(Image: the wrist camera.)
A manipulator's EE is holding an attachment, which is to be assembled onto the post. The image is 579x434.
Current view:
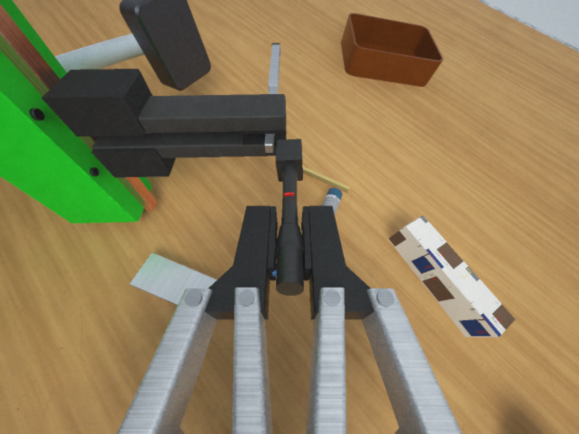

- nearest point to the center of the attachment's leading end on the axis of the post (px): (269, 149)
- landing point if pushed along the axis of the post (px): (289, 150)

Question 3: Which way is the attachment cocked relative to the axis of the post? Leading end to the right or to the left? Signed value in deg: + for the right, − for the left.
0
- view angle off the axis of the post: 40 deg
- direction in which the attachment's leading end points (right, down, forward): [0.00, -0.84, 0.55]
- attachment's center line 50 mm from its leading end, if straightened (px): (289, 243)
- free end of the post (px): (269, 149)

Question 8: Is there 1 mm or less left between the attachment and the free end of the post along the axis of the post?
yes
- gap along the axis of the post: 0.0 cm

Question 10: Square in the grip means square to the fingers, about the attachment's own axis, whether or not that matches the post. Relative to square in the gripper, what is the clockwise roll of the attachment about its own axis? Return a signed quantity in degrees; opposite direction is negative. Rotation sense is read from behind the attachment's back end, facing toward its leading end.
-4

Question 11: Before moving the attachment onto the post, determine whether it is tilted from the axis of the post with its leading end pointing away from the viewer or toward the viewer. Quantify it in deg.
0 deg

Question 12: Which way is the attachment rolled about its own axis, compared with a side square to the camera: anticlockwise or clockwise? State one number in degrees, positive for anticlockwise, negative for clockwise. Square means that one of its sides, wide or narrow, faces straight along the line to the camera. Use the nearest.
4

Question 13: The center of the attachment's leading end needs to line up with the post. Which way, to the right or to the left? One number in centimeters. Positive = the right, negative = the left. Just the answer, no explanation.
-1.0

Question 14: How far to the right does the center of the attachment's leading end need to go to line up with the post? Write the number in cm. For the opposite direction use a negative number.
-1.0
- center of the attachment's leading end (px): (289, 150)
